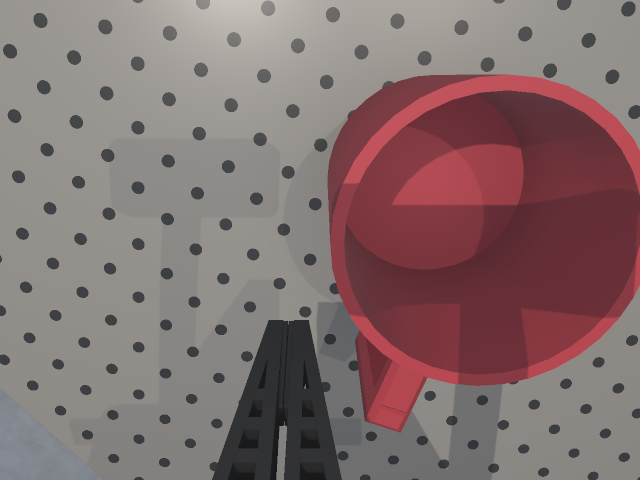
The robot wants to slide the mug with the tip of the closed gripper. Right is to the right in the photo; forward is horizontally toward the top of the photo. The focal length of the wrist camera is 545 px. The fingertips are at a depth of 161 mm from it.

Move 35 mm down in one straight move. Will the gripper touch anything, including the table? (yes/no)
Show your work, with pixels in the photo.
Path of the gripper's tip: (289, 330) to (294, 286)
Height above the table: 71 mm to 36 mm
Nothing is in the way.
Answer: no
